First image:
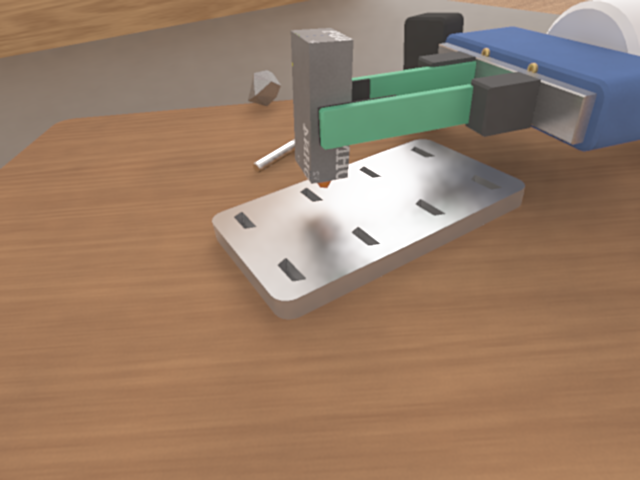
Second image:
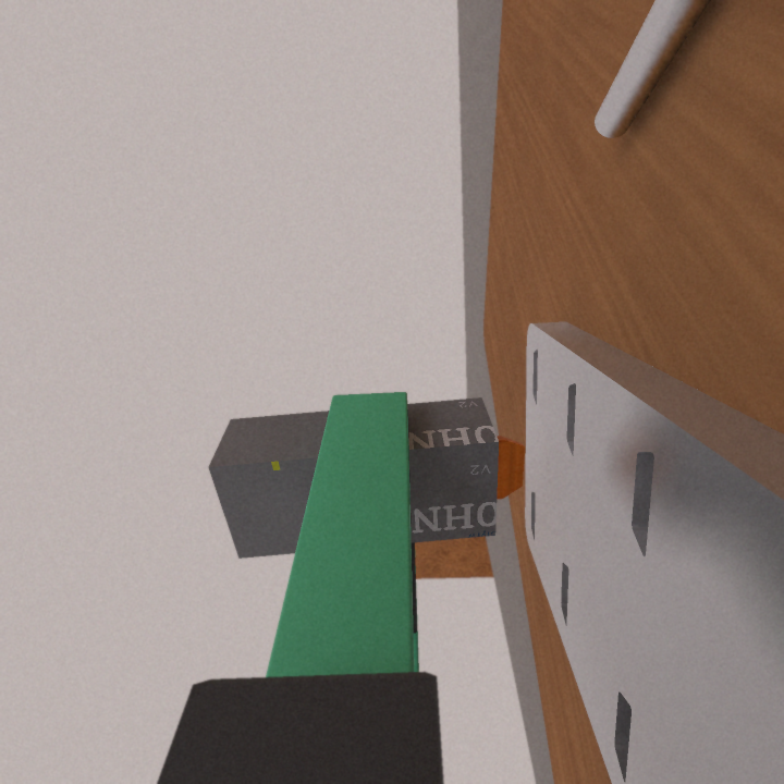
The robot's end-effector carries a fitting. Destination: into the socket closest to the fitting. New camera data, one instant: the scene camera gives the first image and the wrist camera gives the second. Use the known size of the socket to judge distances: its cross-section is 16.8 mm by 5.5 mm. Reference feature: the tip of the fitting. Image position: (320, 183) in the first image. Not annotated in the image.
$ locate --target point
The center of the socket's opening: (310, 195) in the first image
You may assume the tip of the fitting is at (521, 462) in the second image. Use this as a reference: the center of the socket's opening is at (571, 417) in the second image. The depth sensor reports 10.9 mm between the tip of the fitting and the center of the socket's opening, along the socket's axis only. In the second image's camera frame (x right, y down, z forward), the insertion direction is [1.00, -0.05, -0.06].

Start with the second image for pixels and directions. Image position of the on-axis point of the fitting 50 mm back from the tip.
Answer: (302, 482)
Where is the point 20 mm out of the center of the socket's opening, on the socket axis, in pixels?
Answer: (480, 420)
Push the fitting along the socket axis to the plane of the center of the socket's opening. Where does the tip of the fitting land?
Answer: (570, 461)
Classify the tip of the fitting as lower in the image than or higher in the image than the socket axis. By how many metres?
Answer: Lower, 0.0097 m
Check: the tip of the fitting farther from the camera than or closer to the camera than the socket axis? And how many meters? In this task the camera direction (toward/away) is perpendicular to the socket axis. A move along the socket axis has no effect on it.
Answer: Farther, 0.0032 m
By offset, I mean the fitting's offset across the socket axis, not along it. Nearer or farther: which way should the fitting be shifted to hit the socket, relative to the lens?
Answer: Nearer
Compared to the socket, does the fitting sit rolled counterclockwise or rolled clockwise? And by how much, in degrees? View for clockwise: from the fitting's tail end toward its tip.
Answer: Clockwise, 14 degrees
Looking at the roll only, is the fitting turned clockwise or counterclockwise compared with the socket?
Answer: Clockwise
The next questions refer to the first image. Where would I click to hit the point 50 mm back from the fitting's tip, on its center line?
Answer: (320, 74)
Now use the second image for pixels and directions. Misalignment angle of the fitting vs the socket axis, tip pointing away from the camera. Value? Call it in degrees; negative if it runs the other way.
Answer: +4
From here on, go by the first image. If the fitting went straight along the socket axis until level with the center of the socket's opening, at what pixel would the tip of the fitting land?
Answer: (322, 203)
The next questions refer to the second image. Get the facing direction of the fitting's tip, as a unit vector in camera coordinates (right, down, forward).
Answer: [1.00, -0.09, 0.01]
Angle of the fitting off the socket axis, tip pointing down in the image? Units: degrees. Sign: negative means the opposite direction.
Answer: -3
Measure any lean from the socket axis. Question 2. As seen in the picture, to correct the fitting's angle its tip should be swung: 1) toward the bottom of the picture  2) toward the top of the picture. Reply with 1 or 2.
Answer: 1
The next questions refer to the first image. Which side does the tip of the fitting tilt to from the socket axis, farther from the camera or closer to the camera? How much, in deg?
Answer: Closer, 1 degree
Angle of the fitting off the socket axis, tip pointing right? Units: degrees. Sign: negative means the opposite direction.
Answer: -5
